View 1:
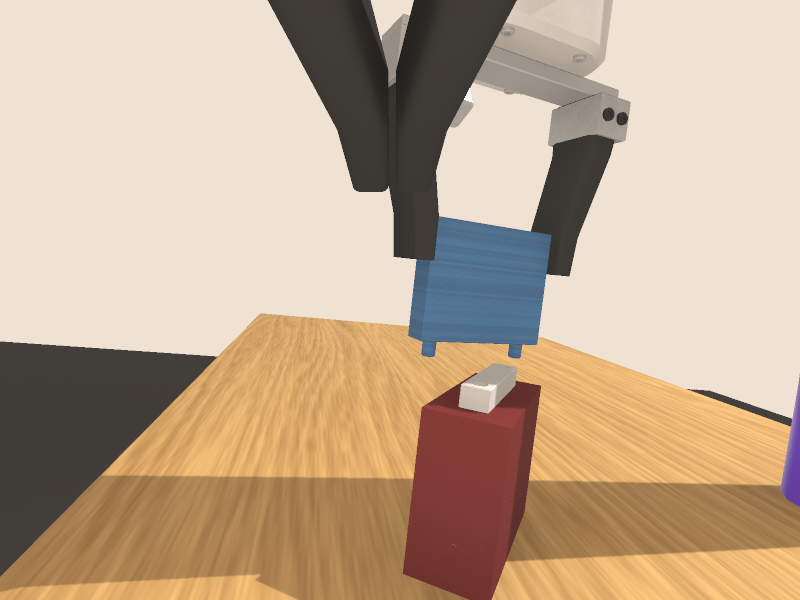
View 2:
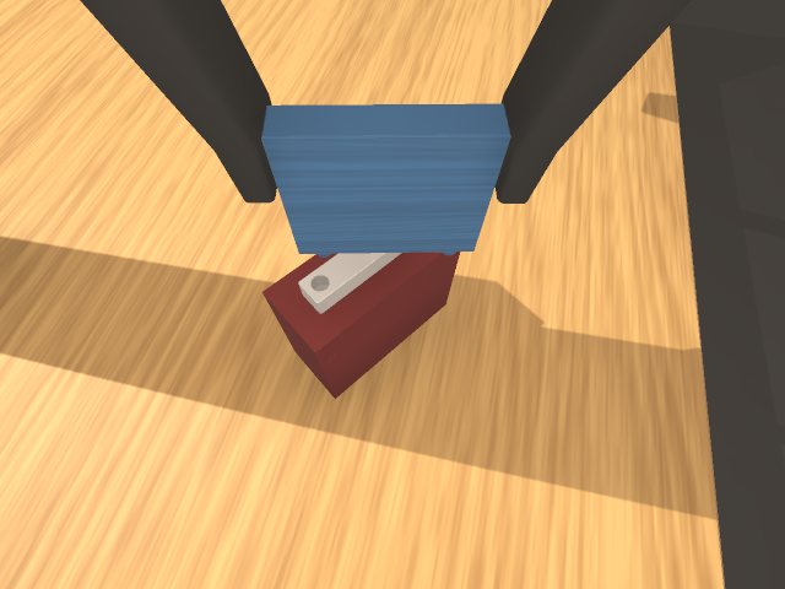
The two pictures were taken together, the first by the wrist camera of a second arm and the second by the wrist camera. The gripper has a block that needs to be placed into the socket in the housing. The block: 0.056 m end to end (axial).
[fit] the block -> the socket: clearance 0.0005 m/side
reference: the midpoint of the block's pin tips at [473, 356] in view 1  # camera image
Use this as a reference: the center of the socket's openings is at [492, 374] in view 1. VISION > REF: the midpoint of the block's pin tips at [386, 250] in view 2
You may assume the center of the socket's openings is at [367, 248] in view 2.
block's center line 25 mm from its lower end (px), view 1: [480, 298]
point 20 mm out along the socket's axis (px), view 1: [498, 328]
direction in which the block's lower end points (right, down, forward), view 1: [-0.11, 0.99, 0.07]
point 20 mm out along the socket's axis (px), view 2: [364, 214]
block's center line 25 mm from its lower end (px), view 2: [386, 204]
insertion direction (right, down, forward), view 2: [-0.01, 0.46, 0.89]
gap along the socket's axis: 6.4 mm
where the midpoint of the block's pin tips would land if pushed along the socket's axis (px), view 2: [386, 260]
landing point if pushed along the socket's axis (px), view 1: [471, 371]

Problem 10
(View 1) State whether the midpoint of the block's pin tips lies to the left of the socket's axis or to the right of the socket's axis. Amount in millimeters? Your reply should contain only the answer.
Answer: 9.0 mm left

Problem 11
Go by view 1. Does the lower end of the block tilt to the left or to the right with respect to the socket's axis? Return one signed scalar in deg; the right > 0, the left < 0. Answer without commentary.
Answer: 0

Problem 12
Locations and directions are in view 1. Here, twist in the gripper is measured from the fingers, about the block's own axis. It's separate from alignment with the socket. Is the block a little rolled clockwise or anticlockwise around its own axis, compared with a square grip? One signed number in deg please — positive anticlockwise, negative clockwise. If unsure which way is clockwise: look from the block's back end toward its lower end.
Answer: 1

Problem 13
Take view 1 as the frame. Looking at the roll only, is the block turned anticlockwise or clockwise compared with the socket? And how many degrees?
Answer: 41° clockwise
